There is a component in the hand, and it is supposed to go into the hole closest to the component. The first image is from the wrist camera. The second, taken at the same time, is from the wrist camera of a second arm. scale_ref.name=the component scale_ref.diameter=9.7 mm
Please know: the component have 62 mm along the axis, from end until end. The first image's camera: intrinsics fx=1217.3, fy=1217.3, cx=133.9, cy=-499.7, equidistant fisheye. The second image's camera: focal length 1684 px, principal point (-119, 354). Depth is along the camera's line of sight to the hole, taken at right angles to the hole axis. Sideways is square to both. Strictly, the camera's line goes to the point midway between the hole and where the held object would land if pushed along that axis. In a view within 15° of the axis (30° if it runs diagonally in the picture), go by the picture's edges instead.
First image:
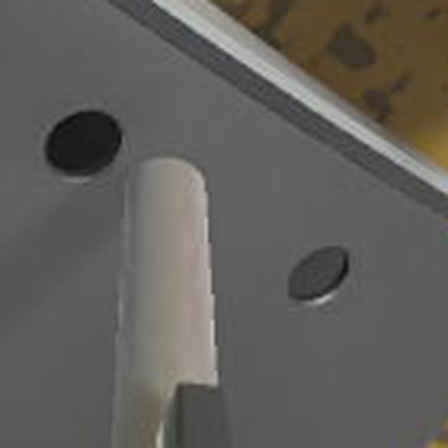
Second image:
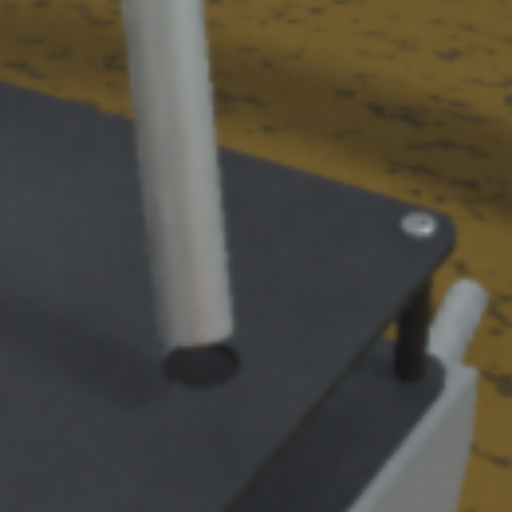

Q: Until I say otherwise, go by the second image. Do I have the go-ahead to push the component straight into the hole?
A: Not yet. Tilt the component's back end 2.5° right and 21.3° closer to the camera, pivoting on its leading end. Move the component 0.1 cm right and 0.7 cm farther from the camera. Then push it straight in.
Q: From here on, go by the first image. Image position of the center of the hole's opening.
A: (85, 146)
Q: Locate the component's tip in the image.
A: (165, 190)
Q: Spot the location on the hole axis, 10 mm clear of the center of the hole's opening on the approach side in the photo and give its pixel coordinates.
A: (111, 186)
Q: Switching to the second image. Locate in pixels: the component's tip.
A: (195, 332)
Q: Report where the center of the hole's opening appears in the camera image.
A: (200, 360)
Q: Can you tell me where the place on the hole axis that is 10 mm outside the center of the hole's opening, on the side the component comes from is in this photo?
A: (197, 305)
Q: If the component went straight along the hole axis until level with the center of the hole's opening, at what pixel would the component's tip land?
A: (198, 393)
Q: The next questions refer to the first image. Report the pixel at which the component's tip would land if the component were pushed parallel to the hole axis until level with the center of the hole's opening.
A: (133, 147)
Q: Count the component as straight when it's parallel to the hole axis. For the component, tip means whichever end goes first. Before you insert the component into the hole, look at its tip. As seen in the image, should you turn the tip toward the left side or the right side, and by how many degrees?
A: The left side, 18.6 degrees
